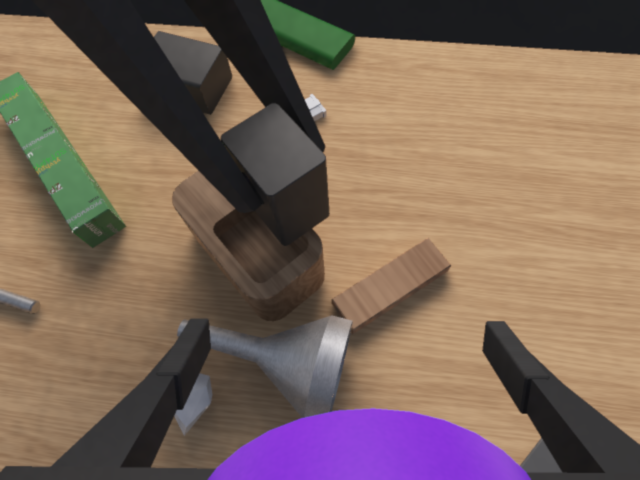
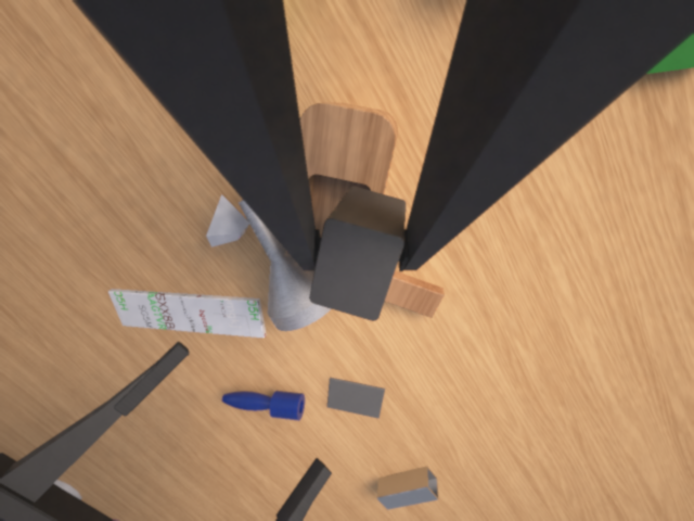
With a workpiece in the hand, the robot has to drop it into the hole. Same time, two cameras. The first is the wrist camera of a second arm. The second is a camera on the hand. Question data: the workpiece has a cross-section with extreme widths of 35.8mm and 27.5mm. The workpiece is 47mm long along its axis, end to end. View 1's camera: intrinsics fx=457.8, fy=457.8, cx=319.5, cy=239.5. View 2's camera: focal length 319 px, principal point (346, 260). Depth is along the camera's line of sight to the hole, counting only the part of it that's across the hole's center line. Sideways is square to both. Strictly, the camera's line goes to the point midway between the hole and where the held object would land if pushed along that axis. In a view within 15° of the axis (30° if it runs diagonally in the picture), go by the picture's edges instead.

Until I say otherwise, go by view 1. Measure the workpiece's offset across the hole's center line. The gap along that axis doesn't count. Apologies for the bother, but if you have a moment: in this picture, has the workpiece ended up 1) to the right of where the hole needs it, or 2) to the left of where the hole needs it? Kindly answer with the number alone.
1
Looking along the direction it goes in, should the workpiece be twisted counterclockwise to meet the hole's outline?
Yes.
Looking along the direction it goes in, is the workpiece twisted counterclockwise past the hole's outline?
No.
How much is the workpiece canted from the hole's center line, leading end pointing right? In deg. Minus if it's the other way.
1
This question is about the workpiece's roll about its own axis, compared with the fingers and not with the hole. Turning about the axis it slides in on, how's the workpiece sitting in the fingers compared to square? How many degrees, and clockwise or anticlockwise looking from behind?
13 degrees clockwise
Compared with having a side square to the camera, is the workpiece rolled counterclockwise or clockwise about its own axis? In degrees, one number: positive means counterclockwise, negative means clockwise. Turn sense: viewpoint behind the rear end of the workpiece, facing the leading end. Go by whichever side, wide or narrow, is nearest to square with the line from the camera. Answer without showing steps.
23
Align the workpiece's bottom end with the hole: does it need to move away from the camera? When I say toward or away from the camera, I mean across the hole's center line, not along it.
No
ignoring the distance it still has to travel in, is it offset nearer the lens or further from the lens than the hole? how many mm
further from the lens, 9 mm
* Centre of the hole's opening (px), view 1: (260, 236)
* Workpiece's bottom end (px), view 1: (286, 204)
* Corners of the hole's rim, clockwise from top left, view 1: (209, 227), (261, 189), (312, 244), (259, 287)
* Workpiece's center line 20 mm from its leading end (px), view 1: (281, 183)
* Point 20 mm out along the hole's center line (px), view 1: (253, 217)
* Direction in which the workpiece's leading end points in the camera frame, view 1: [0.05, 0.40, 0.91]
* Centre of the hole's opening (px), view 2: (334, 218)
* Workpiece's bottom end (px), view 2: (368, 227)
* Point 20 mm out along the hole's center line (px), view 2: (325, 232)
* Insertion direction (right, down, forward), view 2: [0.17, -0.44, 0.88]
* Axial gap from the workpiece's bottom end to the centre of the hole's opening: 7 mm
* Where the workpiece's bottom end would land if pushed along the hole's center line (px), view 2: (370, 223)
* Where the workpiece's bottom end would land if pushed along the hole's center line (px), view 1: (287, 211)
